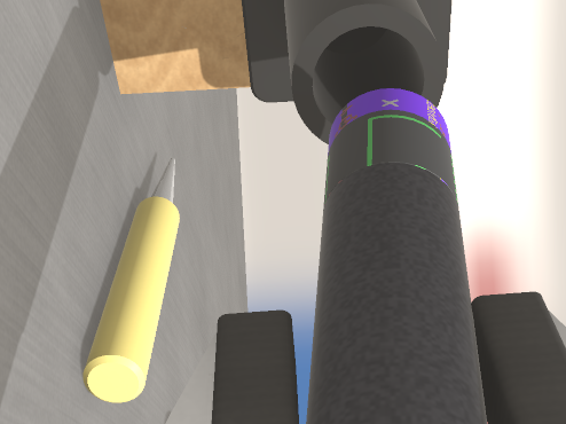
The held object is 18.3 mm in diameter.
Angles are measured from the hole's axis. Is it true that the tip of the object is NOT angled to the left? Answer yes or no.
yes

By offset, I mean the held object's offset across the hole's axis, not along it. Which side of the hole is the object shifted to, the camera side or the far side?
The far side, 2.5 mm.

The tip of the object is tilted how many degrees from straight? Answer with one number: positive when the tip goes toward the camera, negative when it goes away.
+2°
